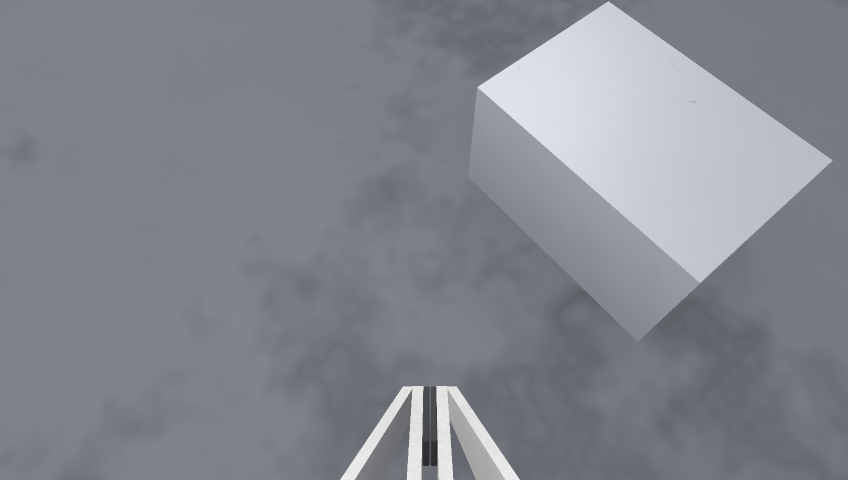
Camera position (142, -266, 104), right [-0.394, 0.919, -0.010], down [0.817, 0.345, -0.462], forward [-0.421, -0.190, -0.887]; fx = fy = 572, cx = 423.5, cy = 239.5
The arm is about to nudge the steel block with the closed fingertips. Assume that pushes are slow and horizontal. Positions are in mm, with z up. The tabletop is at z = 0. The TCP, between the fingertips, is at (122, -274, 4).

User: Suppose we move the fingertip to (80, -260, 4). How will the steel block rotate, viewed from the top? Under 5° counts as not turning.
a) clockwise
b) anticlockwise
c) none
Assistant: c

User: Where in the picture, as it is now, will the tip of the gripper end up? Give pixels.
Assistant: (579, 227)
